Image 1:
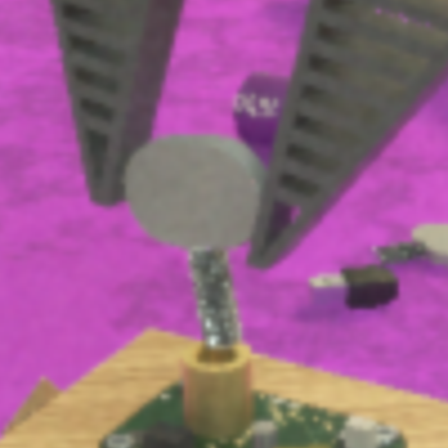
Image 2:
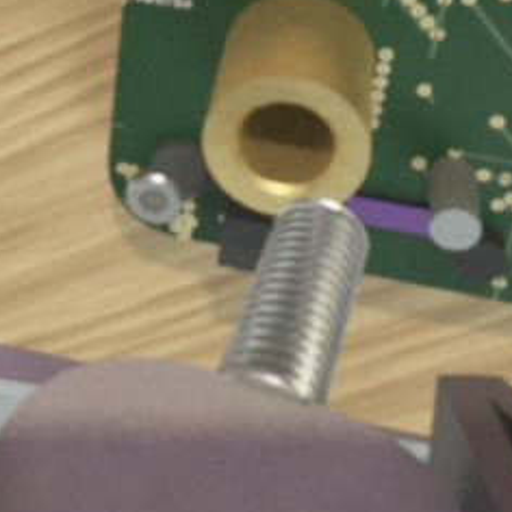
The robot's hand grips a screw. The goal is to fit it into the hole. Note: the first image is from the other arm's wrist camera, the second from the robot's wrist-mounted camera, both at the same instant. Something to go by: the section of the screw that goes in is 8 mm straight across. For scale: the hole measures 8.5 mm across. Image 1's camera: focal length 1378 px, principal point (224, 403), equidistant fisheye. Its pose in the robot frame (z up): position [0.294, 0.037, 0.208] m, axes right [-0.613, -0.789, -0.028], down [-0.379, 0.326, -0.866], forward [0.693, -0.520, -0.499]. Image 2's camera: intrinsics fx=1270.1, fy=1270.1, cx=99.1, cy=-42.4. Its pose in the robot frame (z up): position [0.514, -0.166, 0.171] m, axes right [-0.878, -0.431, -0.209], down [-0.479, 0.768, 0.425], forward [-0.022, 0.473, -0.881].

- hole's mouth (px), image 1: (216, 354)
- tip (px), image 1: (223, 340)
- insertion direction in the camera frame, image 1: [0.03, 0.87, 0.50]
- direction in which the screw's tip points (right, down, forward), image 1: [0.16, 0.88, 0.45]
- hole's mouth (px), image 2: (285, 148)
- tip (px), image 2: (321, 234)
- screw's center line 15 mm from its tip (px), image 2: (280, 360)
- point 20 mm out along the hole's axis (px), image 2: (262, 303)
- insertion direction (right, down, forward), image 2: [0.21, -0.42, 0.88]
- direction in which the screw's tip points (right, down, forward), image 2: [0.35, -0.42, 0.84]
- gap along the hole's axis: 6 mm
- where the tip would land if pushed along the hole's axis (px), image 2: (325, 193)
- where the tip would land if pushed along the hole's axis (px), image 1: (223, 366)
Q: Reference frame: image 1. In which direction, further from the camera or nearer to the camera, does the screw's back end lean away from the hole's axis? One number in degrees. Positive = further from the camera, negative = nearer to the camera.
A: +3.0
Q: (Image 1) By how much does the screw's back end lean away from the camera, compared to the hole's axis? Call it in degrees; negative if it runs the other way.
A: +3.0
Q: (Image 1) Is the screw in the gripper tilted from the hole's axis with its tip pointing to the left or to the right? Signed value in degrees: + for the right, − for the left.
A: +7.6
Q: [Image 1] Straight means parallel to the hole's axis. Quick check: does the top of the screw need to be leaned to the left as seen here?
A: No.
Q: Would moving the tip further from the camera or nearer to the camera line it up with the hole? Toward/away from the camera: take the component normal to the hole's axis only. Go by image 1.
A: further
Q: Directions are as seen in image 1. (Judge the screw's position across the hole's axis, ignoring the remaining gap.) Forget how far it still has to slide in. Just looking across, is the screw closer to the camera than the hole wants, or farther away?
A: closer
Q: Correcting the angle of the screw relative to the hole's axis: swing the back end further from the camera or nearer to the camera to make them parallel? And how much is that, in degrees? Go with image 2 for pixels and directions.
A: nearer, 1.0°
